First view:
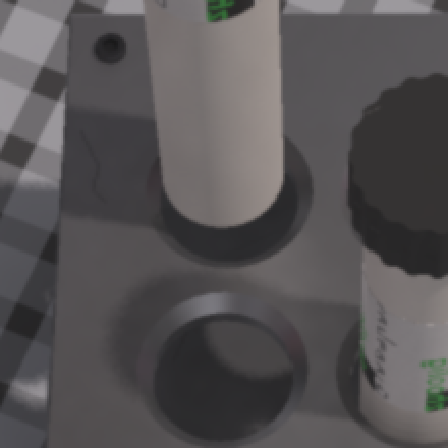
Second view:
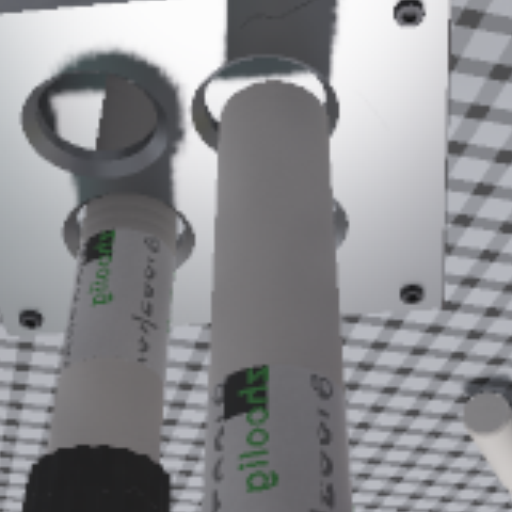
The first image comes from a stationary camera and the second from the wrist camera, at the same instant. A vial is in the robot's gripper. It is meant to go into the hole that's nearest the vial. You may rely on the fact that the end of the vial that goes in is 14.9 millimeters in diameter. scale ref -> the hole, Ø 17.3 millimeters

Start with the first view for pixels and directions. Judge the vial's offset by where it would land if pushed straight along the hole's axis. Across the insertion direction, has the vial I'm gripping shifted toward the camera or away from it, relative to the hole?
It has shifted away from the camera.
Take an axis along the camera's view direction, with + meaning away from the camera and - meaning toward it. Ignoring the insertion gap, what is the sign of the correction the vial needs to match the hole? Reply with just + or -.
-
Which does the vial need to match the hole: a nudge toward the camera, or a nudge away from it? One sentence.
It needs a nudge toward the camera.
